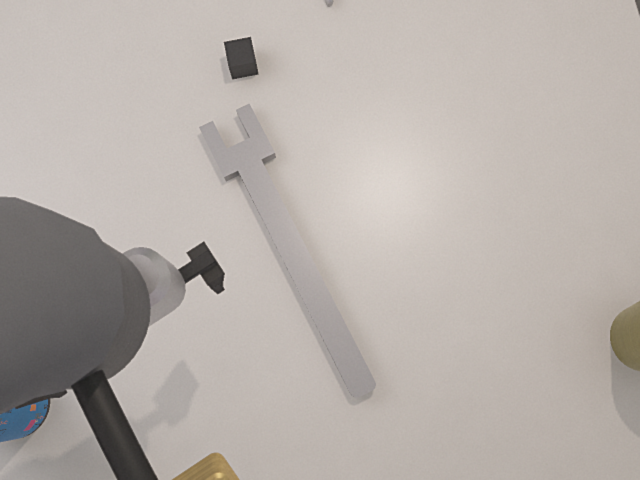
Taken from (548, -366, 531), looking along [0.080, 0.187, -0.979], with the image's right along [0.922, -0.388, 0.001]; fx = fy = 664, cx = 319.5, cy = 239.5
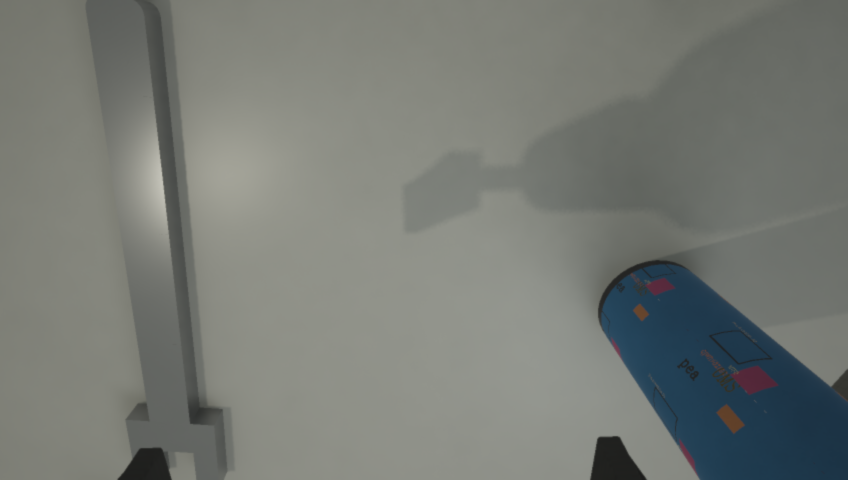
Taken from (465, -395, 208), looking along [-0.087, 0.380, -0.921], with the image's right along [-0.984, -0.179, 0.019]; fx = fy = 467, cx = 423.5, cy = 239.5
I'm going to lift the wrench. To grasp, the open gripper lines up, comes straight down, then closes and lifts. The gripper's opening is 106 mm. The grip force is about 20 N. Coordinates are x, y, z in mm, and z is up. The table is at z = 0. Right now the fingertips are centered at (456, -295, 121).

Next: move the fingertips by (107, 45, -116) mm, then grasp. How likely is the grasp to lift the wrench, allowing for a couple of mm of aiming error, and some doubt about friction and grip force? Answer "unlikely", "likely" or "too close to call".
likely

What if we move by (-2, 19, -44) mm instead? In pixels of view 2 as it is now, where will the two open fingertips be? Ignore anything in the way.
(237, 409) and (535, 402)

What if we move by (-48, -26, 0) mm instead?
(374, 420) and (812, 409)
